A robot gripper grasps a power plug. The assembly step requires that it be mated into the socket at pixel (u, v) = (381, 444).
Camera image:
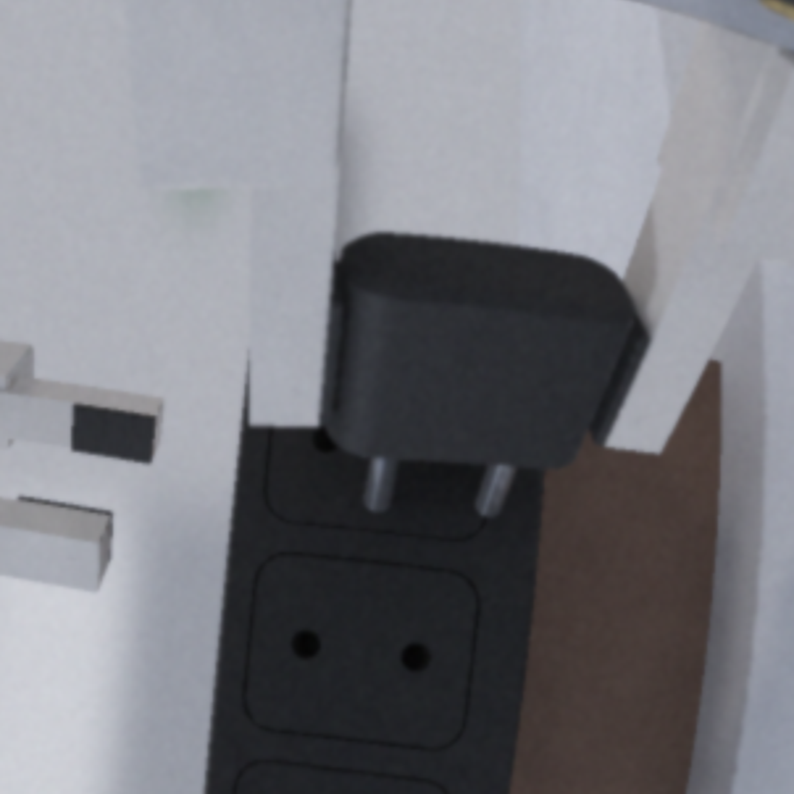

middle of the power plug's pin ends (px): (432, 505)
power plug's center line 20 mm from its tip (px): (456, 419)
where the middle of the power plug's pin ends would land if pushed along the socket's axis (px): (431, 510)
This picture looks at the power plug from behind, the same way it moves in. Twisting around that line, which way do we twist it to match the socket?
Clockwise.
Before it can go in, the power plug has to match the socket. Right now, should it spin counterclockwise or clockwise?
clockwise
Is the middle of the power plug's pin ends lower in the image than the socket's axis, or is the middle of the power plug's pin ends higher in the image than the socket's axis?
lower
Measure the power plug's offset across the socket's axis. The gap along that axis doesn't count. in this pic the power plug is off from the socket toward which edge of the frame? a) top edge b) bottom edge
b
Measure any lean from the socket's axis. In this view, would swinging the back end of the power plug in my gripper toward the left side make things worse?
No
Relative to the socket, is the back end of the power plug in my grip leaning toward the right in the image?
Yes
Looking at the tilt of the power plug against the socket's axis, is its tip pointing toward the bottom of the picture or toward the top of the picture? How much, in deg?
31.7 degrees down
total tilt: 32.7 degrees
